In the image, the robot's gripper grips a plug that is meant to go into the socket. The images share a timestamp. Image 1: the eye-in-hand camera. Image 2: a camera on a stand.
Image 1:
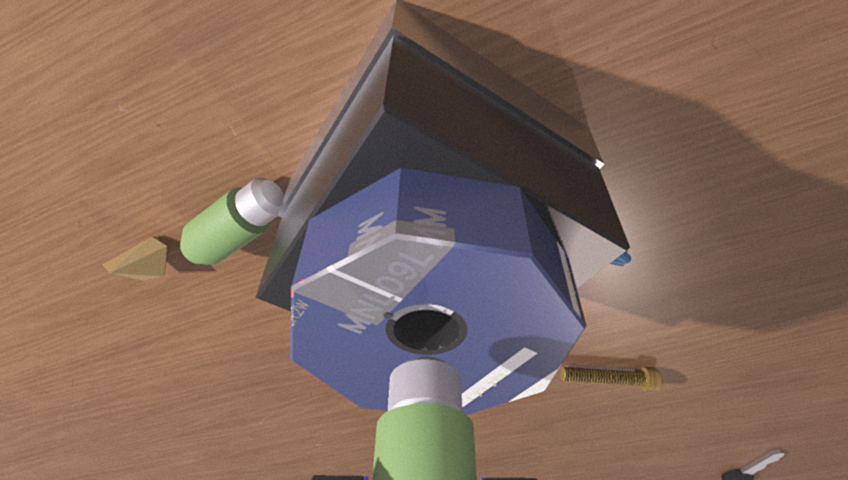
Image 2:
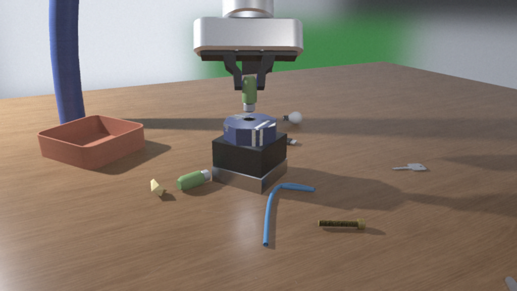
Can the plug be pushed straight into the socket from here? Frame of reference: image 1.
Yes. It's lined up and straight, so guide it straight in.
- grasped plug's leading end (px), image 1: (425, 370)
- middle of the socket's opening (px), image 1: (426, 330)
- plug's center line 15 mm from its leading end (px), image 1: (425, 432)
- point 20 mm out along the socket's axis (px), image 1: (425, 404)
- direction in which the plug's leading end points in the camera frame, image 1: [0.01, -0.68, 0.73]
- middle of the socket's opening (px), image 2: (249, 119)
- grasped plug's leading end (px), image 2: (249, 111)
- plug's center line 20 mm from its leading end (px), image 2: (249, 97)
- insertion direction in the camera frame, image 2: [-0.01, 0.93, 0.38]
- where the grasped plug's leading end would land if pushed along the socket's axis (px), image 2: (249, 119)
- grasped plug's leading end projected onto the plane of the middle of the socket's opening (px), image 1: (426, 330)
